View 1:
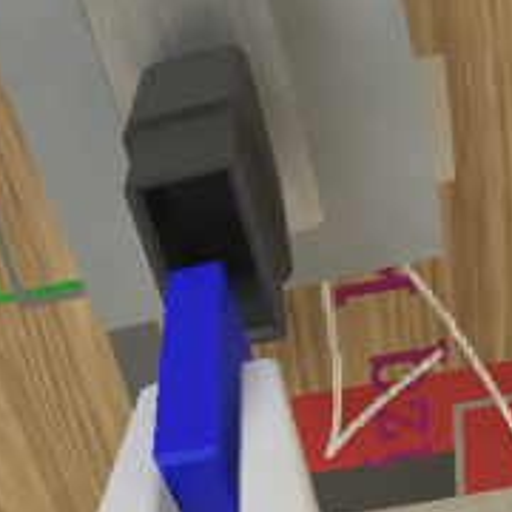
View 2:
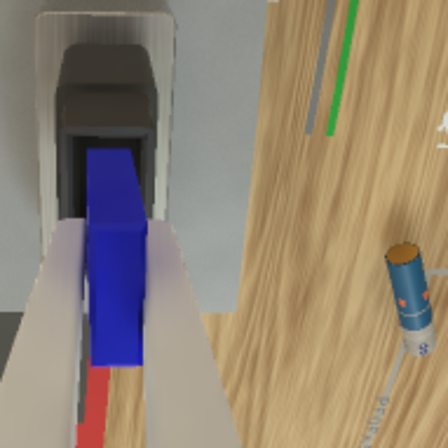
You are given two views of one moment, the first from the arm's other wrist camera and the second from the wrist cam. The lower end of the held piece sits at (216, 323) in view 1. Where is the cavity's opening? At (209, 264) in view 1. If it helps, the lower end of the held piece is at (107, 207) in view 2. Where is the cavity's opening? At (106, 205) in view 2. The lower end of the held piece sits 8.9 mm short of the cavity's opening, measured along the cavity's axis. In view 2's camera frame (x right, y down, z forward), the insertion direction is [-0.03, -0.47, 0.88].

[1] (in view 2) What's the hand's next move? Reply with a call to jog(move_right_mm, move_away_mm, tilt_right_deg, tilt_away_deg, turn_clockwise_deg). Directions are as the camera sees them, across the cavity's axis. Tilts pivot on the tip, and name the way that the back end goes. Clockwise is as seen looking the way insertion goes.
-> jog(-0.2, 4.1, -2, 6, 0)
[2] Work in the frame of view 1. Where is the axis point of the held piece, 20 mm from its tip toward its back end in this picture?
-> (214, 433)
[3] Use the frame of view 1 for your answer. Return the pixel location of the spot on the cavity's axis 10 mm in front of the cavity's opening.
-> (208, 302)
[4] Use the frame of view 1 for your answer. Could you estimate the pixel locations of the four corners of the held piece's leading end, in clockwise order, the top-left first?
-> (176, 272), (216, 263), (252, 370), (215, 377)
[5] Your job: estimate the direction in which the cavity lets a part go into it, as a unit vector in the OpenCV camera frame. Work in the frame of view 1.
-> [0.00, -0.59, 0.81]
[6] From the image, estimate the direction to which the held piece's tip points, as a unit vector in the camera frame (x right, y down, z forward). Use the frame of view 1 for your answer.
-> [0.00, -0.67, 0.74]
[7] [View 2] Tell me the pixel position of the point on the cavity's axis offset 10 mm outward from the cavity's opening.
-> (106, 232)
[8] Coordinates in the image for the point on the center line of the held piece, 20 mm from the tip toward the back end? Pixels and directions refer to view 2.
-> (113, 258)
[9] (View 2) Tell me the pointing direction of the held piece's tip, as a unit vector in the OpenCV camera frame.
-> [-0.06, -0.37, 0.93]
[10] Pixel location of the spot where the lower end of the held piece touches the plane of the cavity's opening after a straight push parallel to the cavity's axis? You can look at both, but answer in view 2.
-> (107, 184)
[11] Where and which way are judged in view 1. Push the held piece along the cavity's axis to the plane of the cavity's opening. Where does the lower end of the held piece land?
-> (216, 289)
